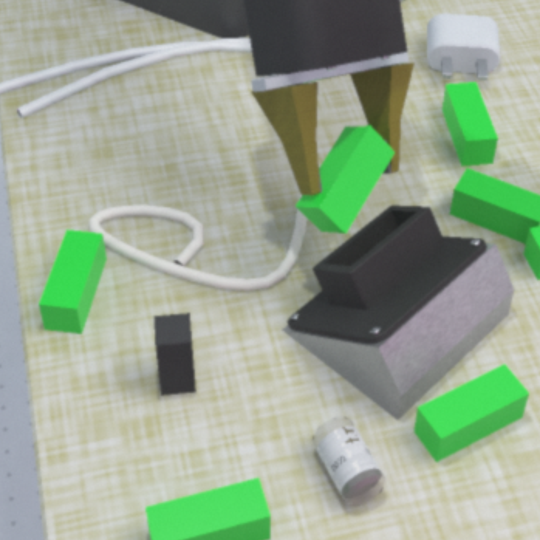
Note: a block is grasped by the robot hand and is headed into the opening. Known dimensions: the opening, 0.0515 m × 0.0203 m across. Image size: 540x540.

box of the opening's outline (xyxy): [324, 210, 417, 266]
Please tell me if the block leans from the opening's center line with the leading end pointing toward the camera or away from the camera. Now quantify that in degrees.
away, 13 degrees
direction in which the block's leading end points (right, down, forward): [0.61, 0.61, 0.50]
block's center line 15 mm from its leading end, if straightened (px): (346, 165)
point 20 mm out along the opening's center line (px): (356, 203)
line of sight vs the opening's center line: 68 degrees
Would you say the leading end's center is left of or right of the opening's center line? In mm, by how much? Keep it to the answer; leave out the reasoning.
right, 3 mm
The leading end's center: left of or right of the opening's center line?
right
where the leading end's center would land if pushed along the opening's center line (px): (377, 235)
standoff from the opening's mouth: 26 mm
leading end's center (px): (358, 192)
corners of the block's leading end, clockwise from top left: (369, 152), (395, 152), (346, 233), (321, 231)
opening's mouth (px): (371, 237)
